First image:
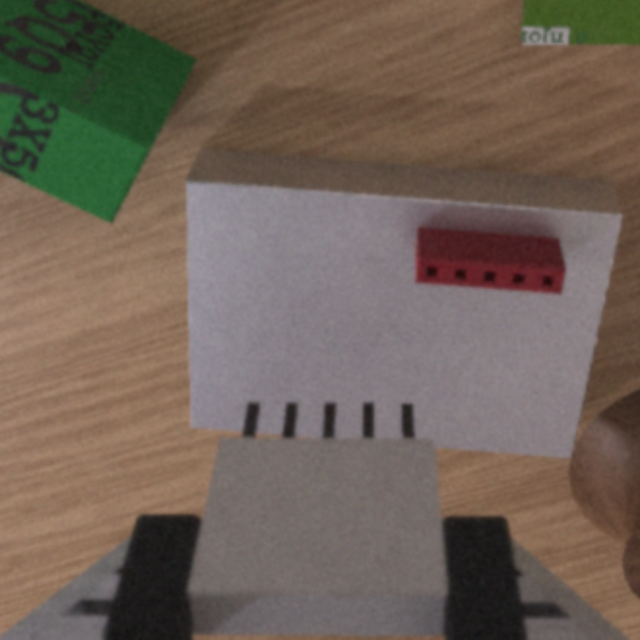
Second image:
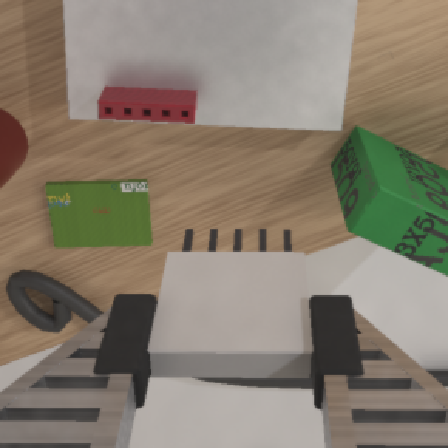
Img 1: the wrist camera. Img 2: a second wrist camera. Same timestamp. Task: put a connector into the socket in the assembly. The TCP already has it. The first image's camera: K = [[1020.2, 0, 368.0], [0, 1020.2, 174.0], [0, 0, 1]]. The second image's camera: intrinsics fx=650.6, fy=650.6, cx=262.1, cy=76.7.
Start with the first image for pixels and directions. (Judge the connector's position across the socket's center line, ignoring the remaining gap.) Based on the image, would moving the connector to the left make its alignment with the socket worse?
Yes
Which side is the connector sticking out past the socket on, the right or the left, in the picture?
left
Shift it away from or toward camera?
Away
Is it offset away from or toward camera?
Toward
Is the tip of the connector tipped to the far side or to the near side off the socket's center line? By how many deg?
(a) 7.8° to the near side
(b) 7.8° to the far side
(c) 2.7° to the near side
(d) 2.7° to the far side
d
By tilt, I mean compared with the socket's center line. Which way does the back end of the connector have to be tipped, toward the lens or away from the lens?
Away from the lens
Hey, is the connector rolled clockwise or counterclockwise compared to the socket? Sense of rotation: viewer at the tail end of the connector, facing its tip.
Counterclockwise
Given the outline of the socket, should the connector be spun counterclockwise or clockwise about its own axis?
Clockwise
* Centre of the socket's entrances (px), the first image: (490, 277)
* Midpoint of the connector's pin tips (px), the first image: (330, 407)
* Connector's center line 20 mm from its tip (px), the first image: (323, 516)
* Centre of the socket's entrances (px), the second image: (146, 113)
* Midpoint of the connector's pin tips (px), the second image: (238, 231)
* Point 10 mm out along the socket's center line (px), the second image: (141, 129)
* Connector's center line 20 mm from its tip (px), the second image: (234, 301)
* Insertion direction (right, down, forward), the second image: [-0.04, -0.37, 0.93]
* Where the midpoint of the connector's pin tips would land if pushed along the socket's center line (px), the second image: (238, 136)
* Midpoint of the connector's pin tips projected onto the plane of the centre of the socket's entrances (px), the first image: (349, 237)
